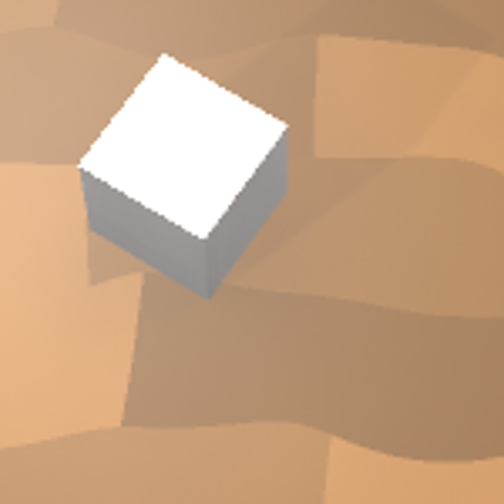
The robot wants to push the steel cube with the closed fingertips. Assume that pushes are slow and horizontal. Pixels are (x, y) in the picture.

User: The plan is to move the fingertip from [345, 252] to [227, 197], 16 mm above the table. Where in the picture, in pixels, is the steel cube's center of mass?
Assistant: [186, 178]

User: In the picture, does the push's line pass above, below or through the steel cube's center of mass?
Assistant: Through it

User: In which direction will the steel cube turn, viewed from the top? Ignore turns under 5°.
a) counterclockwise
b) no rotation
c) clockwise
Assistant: b
